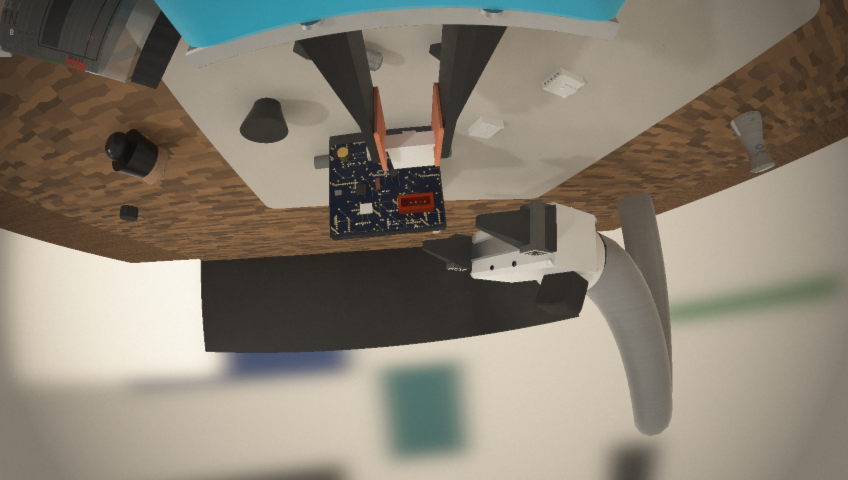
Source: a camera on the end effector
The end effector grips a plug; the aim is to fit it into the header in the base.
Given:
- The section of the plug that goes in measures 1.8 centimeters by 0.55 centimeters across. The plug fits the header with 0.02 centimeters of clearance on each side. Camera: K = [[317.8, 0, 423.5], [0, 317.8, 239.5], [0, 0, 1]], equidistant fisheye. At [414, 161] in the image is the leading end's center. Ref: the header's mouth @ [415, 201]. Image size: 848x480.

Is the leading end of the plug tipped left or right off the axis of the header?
Right

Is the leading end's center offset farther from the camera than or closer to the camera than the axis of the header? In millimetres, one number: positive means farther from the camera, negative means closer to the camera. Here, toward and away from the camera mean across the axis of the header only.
0

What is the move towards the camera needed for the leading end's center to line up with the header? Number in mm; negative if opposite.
0
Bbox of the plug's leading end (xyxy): [393, 154, 434, 169]
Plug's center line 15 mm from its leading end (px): [410, 146]
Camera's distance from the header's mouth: 19.9 cm
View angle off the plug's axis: 26°
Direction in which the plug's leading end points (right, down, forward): [0.06, 0.19, 0.98]
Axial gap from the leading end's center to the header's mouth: 60 mm
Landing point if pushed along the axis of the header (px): [415, 201]
